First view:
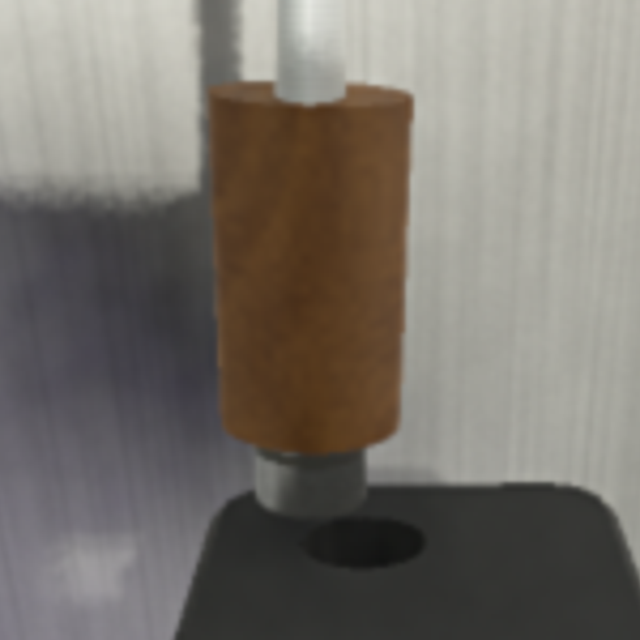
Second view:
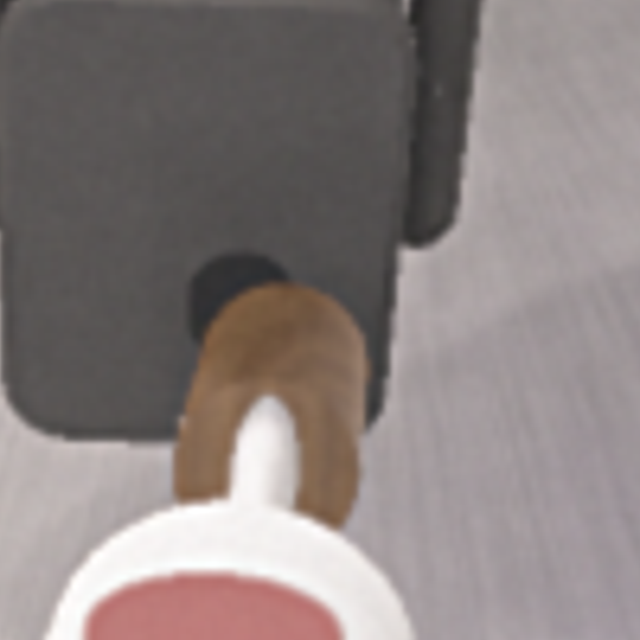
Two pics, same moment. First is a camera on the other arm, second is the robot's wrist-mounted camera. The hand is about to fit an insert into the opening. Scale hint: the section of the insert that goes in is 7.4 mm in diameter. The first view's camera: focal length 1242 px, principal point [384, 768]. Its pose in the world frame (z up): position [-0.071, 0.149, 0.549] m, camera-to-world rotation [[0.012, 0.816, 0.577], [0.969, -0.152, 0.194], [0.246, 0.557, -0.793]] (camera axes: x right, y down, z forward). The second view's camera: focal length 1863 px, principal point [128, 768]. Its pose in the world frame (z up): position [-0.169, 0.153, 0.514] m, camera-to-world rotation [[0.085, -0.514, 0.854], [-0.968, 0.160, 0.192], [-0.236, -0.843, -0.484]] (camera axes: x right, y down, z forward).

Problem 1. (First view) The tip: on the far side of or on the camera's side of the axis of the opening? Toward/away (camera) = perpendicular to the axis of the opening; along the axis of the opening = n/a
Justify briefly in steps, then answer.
The first view: tip at [311, 498], opening at [364, 542]
The second view: tip at [287, 344], opening at [240, 308]
Let g be the gap along the axis, d the offset away from the first view's camera, and s the offset to the right in the first view
s ≈ -3.4 mm
In the first view it looks 3.0 mm out along the axis: 0.91 g + 0.41 d + 0.01 s = 3.0
In the second view it looks 2.3 mm out along the axis: 0.31 g + 0.95 d + 0.09 s = 2.3
Solving: g = 2.5 mm, d = 1.9 mm
Answer: Far side
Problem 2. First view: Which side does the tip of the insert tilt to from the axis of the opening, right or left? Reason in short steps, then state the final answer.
Tip at [311, 498]
20 mm back along its center line: [310, 171]
If it were straight, that would be at [294, 170]
The difference has a component of 16.9 px right
At about 17.27 px/mm, that's 16.9 / 17.27 = 1.0 mm
Its tail end leans asin(1.0 / 20) = 3° that way, so its tip points left
Answer: Left
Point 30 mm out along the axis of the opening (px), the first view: [349, 20]
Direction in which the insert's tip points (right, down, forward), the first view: [-0.03, 0.82, 0.57]
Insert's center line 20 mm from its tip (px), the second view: [269, 450]
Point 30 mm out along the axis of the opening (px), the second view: [225, 471]
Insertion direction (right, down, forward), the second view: [0.08, -0.53, 0.84]
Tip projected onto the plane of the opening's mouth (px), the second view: [287, 333]
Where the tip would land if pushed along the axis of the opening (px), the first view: [313, 532]
